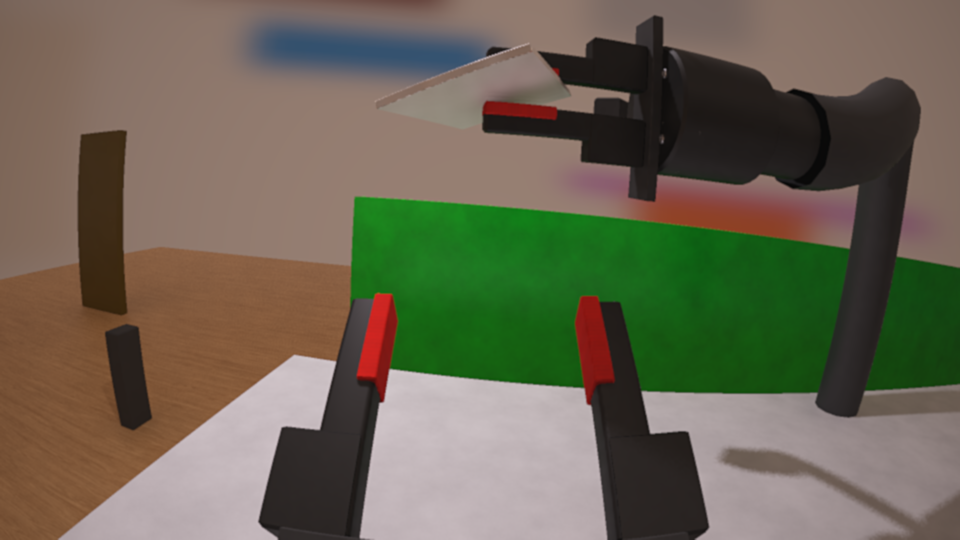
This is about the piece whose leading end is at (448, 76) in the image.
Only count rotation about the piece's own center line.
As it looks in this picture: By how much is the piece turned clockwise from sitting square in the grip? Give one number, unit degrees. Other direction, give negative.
-18
